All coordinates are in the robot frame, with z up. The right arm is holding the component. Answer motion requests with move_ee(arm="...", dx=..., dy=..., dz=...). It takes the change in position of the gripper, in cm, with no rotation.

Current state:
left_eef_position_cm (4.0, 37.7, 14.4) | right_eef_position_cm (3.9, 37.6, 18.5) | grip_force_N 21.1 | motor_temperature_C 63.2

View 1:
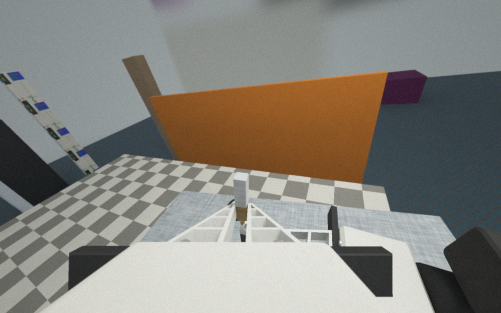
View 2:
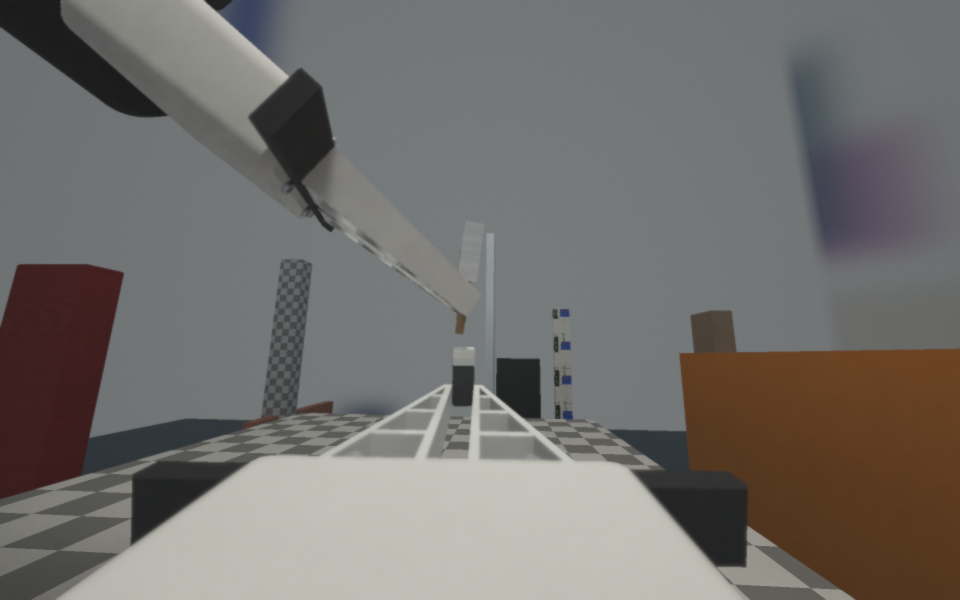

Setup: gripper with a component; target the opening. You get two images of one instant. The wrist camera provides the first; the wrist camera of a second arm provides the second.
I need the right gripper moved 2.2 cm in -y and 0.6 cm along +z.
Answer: move_ee(arm="right", dx=0.0, dy=-2.2, dz=0.6)
